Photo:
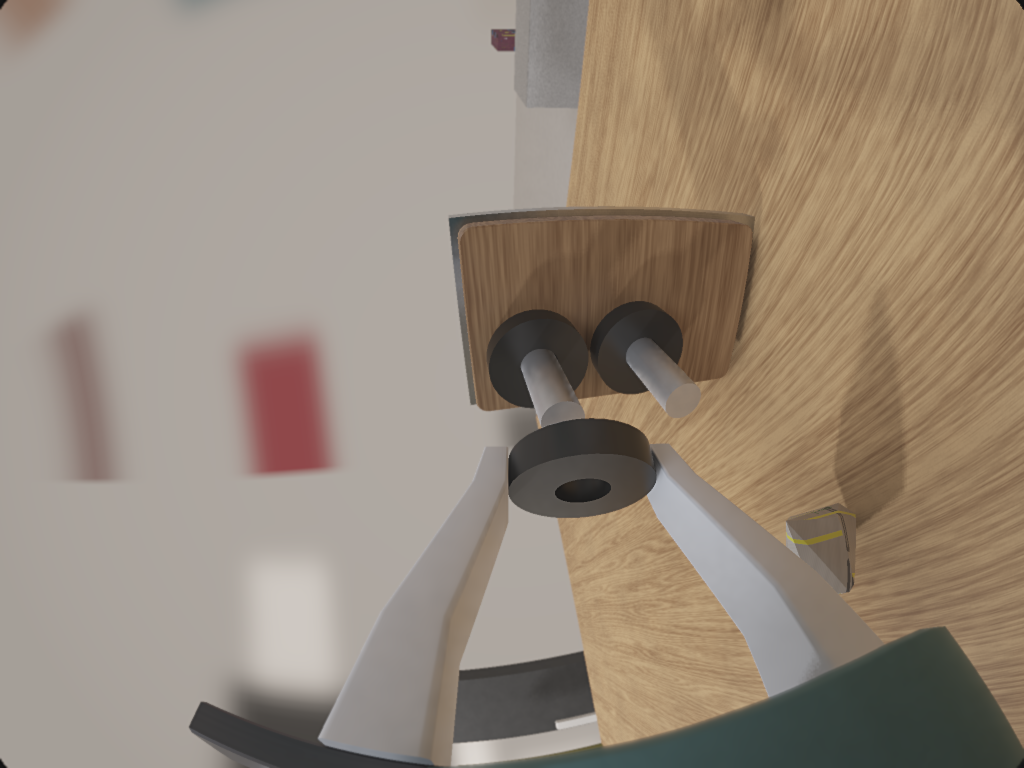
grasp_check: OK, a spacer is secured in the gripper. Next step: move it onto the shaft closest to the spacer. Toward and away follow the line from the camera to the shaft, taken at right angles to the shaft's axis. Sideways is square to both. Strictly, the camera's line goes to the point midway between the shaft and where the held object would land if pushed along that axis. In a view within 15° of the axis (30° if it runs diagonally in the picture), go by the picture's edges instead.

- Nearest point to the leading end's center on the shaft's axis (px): x=579, y=459
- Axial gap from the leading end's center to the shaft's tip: 18 mm
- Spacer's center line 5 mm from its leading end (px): x=581, y=475
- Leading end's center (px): x=579, y=458
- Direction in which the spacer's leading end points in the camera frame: [0.00, -0.76, 0.65]
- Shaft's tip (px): x=563, y=420
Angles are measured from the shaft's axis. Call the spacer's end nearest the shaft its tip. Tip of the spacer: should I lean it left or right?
Left.
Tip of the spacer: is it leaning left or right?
Right.
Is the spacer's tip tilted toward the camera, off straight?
Yes.
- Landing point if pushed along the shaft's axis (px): x=563, y=420
